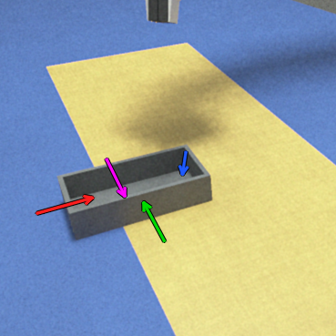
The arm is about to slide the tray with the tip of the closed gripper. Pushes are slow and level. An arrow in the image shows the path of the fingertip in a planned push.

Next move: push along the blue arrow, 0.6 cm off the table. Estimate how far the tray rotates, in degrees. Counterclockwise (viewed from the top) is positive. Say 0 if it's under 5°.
-15
